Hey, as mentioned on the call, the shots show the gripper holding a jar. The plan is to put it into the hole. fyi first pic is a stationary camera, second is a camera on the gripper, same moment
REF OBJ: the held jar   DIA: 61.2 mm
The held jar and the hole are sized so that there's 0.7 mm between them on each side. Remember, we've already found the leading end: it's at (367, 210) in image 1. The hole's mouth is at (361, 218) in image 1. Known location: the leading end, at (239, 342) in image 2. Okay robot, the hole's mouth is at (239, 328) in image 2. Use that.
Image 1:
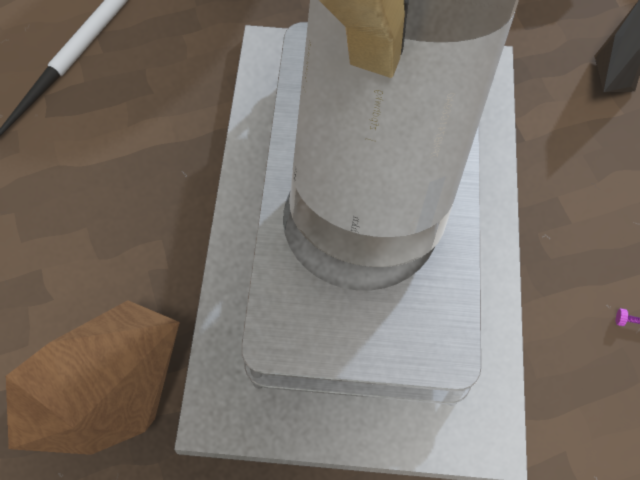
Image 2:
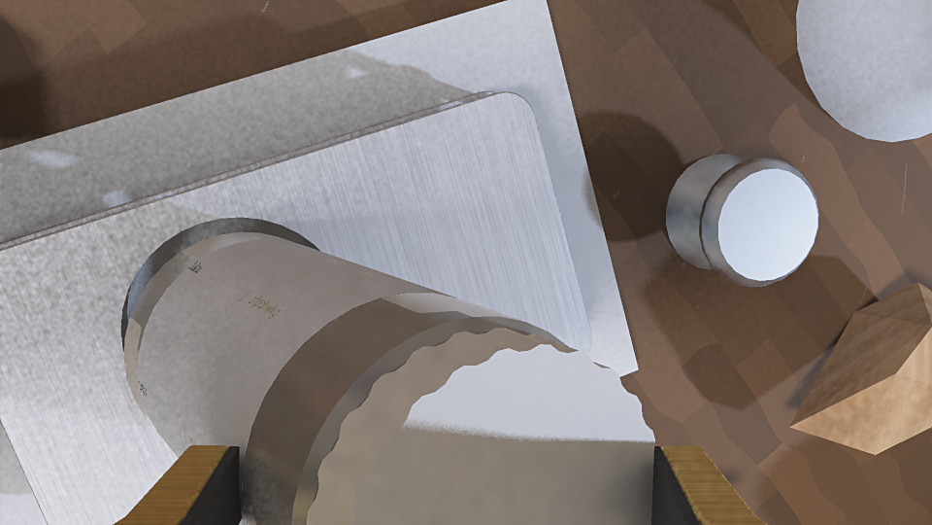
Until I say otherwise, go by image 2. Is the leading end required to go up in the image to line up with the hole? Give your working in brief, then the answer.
Leading end at (239, 342), hole at (239, 328)
Gap along the axis ≈ 8.2 mm
Pushed straight in, it lands at (239, 335)
Its miss has a component of 7.0 px down in the image
Scale that way ≈ 3.46 px/mm
Offset = 7.0 / 3.46 = 2.0 mm
Answer: yes
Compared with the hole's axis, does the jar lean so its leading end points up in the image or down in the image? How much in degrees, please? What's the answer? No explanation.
1° down
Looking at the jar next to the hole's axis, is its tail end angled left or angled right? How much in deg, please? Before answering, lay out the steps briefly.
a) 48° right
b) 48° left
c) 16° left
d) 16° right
Leading end at (239, 342)
50 mm back along its center line: (309, 390)
If it were straight, that would be at (245, 403)
The difference has a component of 64.5 px right
At about 4.57 px/mm, that's 64.5 / 4.57 = 14.1 mm
Its tail end leans asin(14.1 / 50) = 16° that way, so its leading end points left
Answer: d
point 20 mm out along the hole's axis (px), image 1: (365, 193)
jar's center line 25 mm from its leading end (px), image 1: (377, 162)
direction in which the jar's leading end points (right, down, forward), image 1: [-0.10, 0.67, 0.73]
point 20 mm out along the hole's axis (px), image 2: (241, 347)
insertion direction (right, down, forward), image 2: [-0.26, -0.19, 0.95]
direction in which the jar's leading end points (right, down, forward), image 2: [-0.52, -0.14, 0.84]
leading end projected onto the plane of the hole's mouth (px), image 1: (365, 220)
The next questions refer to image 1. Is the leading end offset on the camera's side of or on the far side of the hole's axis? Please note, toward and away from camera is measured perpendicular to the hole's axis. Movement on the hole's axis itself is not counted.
camera's side
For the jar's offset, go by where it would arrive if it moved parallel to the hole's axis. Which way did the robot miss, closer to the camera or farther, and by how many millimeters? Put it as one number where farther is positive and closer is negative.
-0.6 mm
